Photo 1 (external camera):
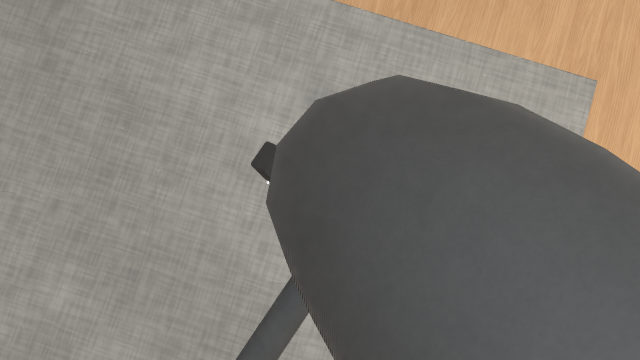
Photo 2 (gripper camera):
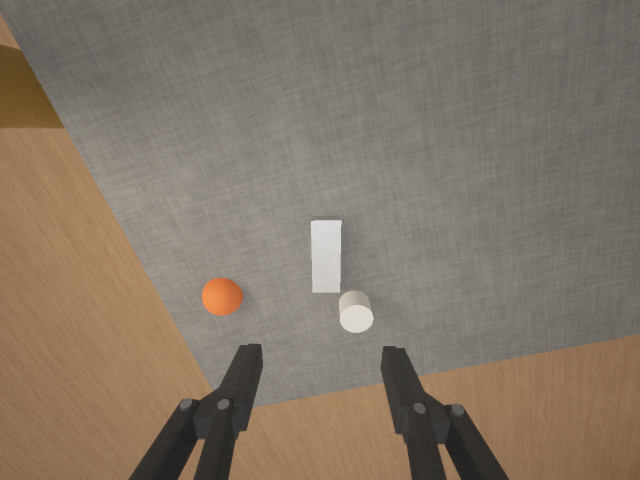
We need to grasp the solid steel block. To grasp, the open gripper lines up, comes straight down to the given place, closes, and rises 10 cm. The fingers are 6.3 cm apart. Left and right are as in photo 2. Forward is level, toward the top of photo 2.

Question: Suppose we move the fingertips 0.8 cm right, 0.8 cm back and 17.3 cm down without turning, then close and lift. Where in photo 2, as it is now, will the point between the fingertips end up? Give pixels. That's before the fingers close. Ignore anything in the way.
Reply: [330, 245]

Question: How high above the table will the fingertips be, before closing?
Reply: 0.9 cm

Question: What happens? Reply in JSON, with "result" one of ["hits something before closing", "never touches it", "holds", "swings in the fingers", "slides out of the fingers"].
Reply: {"result": "holds"}
